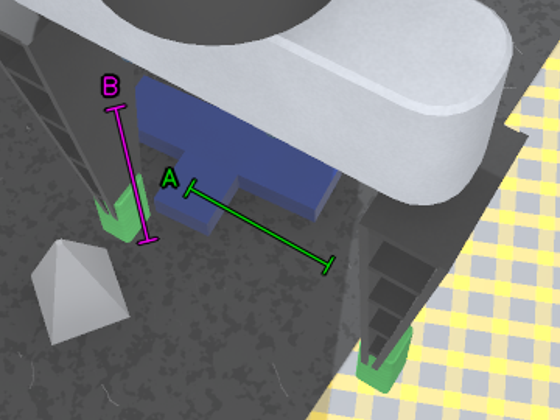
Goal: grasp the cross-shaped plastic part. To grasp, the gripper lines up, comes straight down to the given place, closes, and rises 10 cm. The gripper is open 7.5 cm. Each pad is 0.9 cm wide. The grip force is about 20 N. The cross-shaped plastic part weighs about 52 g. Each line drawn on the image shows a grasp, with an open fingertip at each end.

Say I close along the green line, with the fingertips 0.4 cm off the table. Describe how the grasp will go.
A finger hits the cross-shaped plastic part on the way in.
